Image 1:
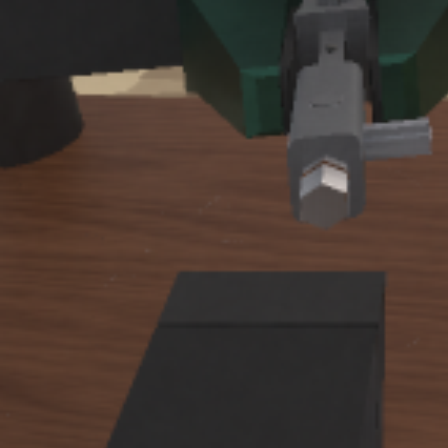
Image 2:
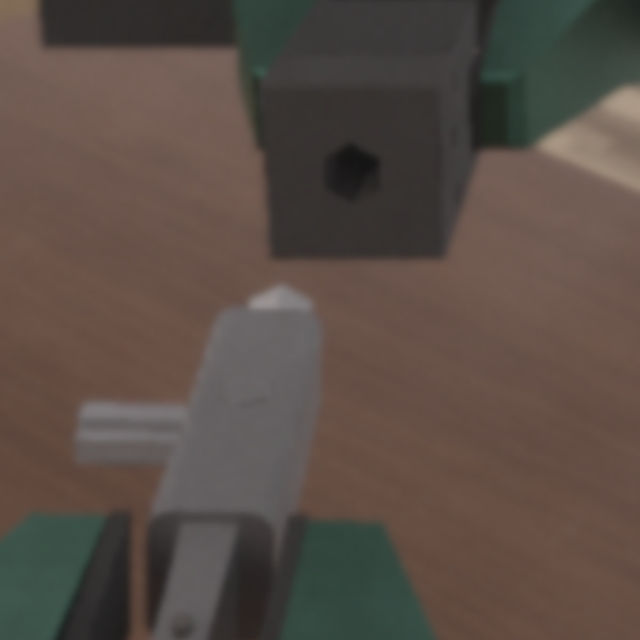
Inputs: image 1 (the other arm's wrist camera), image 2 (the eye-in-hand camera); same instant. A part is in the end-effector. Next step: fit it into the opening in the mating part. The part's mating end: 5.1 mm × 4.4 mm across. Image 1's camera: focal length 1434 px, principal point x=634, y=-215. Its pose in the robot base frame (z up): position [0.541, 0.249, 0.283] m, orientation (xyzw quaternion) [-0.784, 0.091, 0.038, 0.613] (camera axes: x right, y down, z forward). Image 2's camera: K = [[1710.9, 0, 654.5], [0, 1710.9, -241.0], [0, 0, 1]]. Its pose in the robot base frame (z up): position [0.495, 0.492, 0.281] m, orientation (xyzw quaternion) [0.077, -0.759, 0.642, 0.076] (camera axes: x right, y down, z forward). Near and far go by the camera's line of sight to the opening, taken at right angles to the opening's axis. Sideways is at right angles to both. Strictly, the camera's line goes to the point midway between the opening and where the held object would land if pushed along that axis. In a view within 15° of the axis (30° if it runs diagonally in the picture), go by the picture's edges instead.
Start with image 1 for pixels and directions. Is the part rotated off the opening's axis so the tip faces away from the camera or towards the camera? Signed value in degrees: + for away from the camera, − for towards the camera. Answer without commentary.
-4.7

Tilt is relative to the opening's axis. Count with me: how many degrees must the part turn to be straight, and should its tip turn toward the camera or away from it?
4.7 degrees, away from the camera.

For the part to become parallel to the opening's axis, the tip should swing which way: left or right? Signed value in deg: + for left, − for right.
+4.3

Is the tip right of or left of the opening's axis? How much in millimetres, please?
0 mm

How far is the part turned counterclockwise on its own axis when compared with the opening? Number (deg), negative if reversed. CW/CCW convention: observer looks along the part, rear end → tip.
-4.9
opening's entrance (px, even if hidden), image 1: x=283, y=362
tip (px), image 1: x=324, y=206
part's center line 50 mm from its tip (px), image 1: x=336, y=37
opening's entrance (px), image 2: x=352, y=173
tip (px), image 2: x=281, y=314
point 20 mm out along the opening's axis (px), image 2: x=298, y=283
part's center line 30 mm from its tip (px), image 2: x=201, y=610
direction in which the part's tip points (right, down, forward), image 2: [-0.06, -0.24, 0.97]
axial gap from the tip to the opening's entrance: 25 mm
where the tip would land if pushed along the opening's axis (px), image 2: x=351, y=173
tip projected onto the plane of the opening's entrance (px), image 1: x=285, y=362

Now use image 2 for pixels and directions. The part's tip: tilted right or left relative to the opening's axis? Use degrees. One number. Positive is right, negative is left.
-6.3

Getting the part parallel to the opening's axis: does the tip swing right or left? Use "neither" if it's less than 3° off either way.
right
